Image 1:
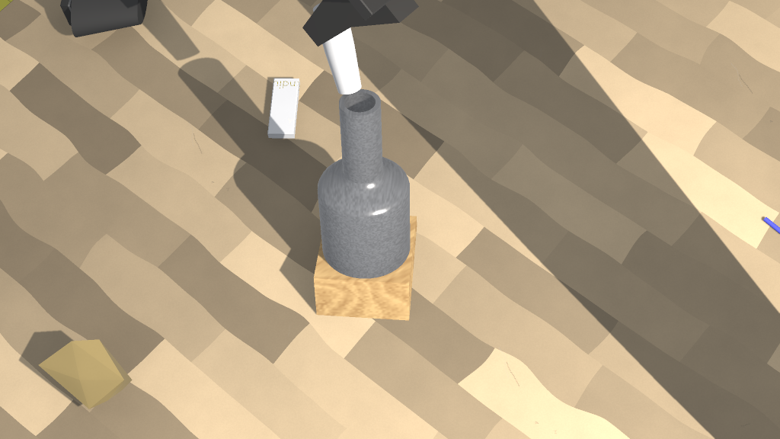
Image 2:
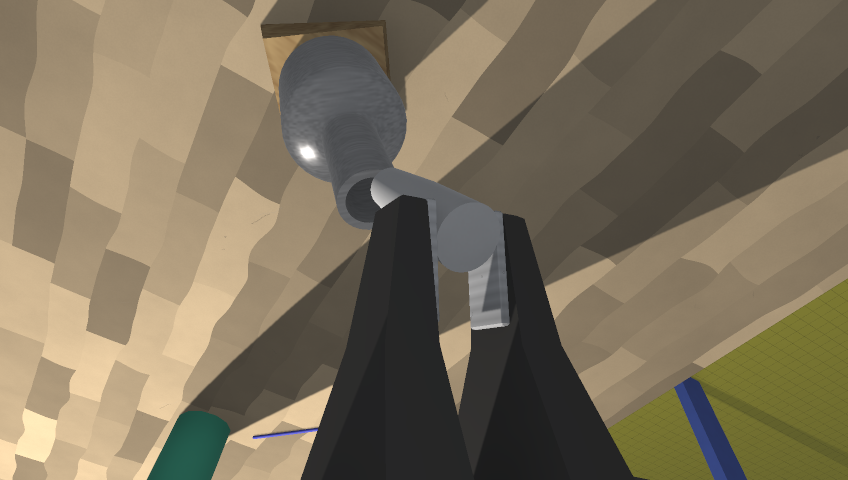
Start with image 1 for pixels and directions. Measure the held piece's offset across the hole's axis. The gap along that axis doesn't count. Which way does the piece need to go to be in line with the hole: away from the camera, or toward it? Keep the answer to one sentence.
It needs to go toward the camera.
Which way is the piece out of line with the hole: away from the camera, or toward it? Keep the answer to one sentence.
It is out of line away from the camera.
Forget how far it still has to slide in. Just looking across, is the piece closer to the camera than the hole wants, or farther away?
farther away
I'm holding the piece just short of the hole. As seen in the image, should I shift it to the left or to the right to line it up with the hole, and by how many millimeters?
To the right, 5 mm
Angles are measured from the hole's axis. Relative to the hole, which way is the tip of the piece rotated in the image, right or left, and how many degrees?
Right, 10 degrees
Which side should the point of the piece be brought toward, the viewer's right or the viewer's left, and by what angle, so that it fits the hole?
The viewer's left, 10°
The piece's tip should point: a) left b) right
a
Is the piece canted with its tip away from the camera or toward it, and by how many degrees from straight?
Tip toward the camera, 14°
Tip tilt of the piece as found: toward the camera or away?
As found, the tip is tilted 14° toward the camera.
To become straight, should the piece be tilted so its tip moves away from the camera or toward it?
It should be tilted so its tip moves away from the camera.
